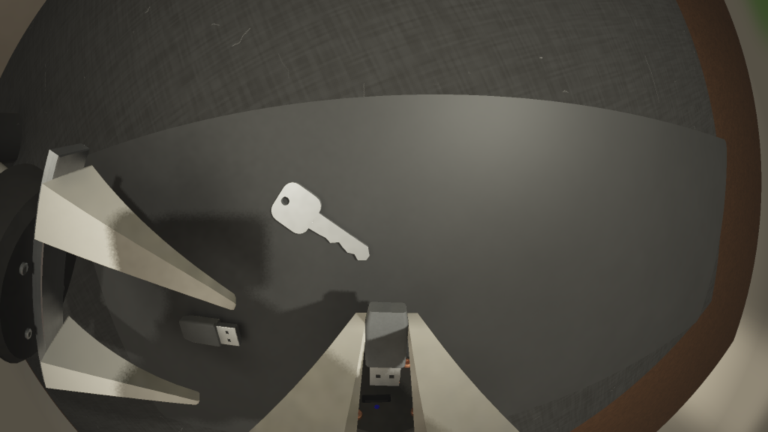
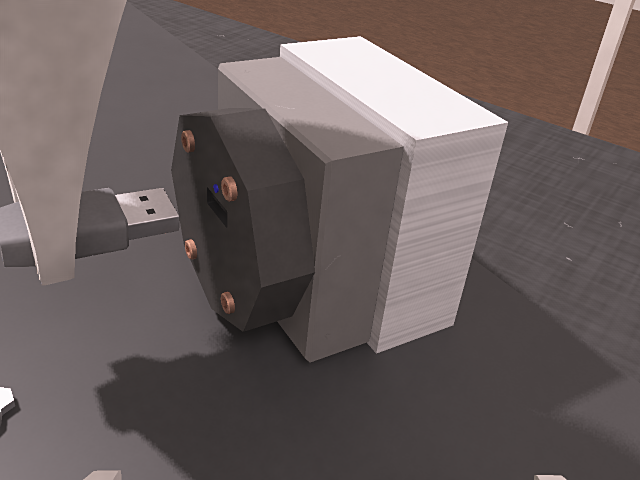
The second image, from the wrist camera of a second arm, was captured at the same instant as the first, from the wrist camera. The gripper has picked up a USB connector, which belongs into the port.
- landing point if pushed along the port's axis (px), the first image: (384, 398)
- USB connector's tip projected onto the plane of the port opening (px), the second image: (211, 200)
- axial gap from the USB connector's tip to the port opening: 10 mm
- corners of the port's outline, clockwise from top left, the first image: (361, 395), (390, 394), (391, 401), (361, 402)
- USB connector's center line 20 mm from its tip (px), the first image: (386, 345)
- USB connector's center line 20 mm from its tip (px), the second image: (83, 223)
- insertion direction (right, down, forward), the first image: [0.00, 0.98, 0.19]
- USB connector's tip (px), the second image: (171, 208)
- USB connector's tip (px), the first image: (384, 382)
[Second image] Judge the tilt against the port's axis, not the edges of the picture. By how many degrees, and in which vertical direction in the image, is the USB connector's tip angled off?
2° down
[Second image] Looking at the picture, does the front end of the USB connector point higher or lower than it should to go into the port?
lower
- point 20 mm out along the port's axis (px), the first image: (375, 365)
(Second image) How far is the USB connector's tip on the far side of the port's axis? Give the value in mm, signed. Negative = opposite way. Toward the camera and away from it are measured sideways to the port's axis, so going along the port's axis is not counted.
+3
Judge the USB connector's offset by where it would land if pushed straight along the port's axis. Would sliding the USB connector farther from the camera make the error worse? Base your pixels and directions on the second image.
Yes
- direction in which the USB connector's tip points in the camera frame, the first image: [-0.03, 0.98, 0.22]
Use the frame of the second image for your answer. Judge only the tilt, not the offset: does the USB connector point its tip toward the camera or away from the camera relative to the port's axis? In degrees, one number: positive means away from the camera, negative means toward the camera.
0
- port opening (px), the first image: (376, 398)
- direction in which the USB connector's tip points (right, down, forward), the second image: [0.87, -0.19, 0.46]
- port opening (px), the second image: (216, 207)
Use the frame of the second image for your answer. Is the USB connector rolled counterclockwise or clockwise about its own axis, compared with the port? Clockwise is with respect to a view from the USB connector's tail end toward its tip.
clockwise
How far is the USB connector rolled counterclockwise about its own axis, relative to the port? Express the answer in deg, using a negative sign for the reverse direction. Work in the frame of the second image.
-4
